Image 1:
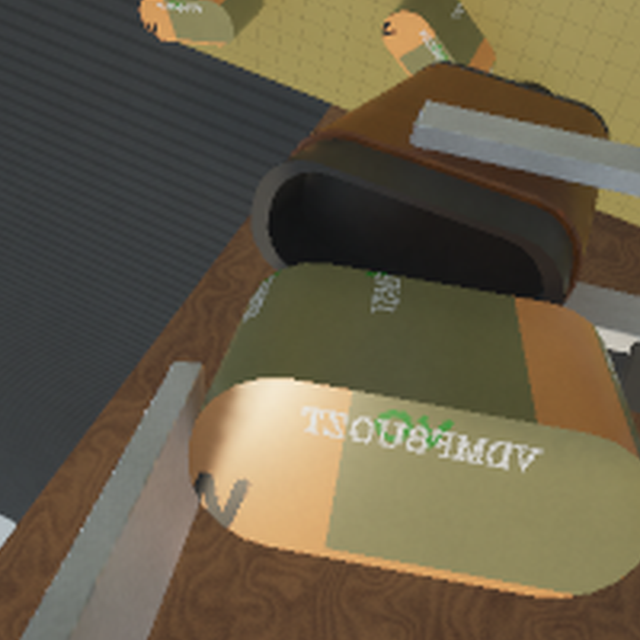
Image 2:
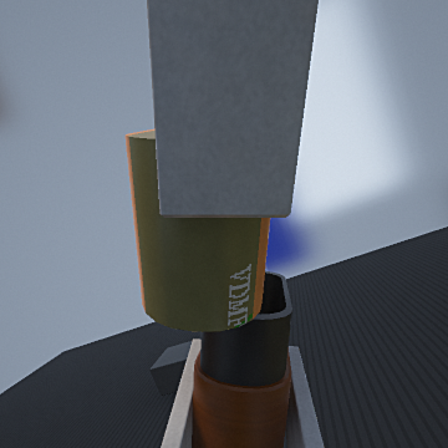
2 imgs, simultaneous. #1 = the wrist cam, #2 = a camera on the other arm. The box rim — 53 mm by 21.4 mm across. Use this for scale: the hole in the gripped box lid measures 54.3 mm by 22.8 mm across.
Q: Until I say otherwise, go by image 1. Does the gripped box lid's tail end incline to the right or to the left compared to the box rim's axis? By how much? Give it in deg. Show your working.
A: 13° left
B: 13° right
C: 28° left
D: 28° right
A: Leading end at (423, 354)
30 mm back along its center line: (419, 479)
If it were straight, that would be at (363, 463)
The difference has a component of 55.6 px to the right
At about 7.9 px/mm, that's 55.6 / 7.9 = 7.0 mm
Its tail end leans asin(7.0 / 30) = 13° that way, so its leading end points to the left
Answer: B
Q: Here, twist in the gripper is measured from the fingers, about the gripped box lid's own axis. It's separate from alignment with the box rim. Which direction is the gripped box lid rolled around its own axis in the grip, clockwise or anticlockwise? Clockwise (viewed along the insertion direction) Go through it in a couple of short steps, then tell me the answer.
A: Across its leading end, its midline runs from (245, 322) to (604, 386)
Square in the fingers, that would run from (244, 341) to (608, 367)
So it's rolled about 7° clockwise
Answer: clockwise
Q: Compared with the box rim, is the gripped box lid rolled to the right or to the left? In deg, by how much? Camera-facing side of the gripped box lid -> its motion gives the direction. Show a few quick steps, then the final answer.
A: Across its leading end, its midline runs from (245, 322) to (604, 386)
Matched to the box rim, that would run from (247, 307) to (598, 401)
So it's rolled about 6° to the left
Answer: left, 6°
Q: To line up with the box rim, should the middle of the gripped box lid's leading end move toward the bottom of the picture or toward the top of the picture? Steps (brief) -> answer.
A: Leading end at (423, 354), box rim at (399, 258)
Gap along the axis ≈ 6.9 mm
Pushed straight on, it lands at (434, 335)
Its miss has a component of 71.7 px toward the bottom of the picture
Scale that way ≈ 5.62 px/mm
Offset = 71.7 / 5.62 = 12.8 mm
Answer: up
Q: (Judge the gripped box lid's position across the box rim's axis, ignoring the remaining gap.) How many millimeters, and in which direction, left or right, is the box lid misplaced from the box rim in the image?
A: 6.2 mm, right
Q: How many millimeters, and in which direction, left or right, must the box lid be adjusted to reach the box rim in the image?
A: 6.2 mm, left
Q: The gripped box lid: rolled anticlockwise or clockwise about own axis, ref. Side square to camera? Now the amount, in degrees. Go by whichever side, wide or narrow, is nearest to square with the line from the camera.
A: clockwise, 9°
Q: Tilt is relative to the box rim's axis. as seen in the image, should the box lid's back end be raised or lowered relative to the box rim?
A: it should be raised.
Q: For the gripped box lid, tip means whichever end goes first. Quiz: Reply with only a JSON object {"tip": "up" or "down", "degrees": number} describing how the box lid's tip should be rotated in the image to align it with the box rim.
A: {"tip": "down", "degrees": 3}
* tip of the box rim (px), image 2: (250, 287)
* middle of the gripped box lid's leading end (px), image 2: (209, 267)
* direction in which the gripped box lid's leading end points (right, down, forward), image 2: [-0.01, 0.88, 0.47]
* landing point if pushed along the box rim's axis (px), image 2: (208, 292)
